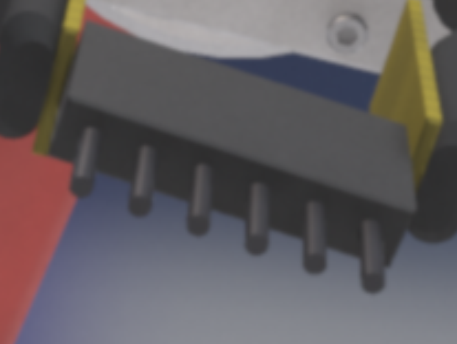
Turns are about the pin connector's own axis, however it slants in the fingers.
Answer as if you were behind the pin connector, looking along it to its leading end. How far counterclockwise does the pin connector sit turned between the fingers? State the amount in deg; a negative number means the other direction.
4.4
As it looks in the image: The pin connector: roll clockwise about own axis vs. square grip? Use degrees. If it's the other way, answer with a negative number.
4.4
